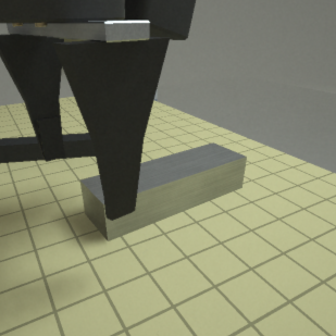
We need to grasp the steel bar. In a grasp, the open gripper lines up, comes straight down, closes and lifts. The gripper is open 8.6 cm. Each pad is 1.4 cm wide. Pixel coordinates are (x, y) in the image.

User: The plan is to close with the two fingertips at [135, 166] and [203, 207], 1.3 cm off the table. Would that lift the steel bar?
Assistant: Yes
